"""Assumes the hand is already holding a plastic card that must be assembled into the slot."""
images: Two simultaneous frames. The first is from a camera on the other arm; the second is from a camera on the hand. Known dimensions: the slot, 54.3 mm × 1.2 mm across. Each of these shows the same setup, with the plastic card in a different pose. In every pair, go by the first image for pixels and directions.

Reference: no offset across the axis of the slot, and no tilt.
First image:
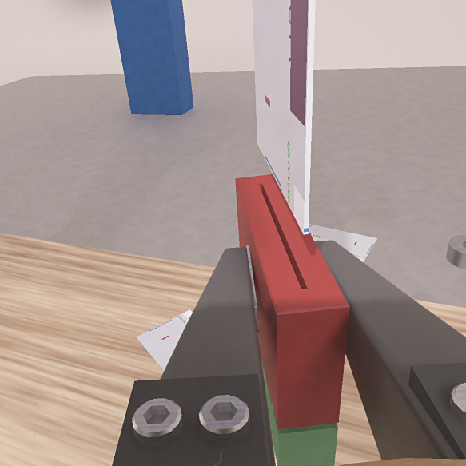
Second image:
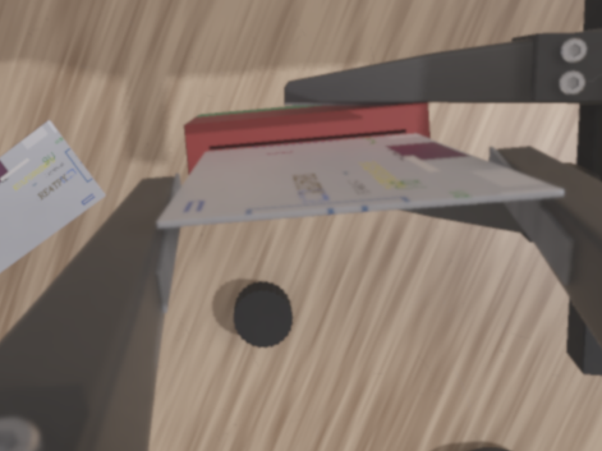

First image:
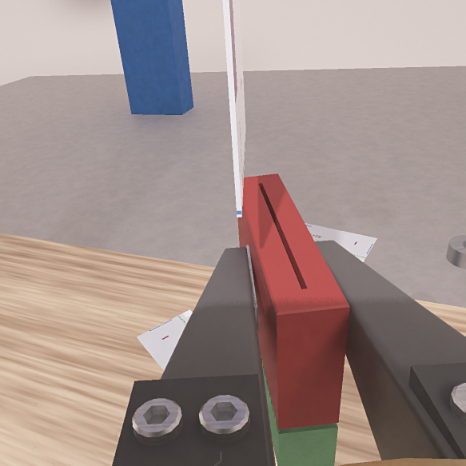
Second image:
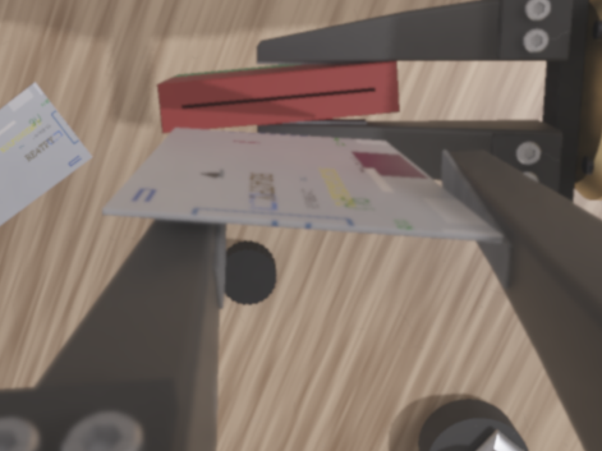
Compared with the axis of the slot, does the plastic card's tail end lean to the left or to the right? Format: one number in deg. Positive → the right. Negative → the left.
0.0
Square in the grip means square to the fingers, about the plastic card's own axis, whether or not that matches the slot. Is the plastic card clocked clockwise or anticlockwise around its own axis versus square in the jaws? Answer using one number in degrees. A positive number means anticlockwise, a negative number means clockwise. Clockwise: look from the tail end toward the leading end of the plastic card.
-8.8
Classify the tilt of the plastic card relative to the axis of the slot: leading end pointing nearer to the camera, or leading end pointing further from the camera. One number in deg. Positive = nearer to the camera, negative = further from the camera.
0.0
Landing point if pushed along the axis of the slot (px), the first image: (245, 227)
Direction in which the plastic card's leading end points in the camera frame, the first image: [0.10, 0.85, 0.51]
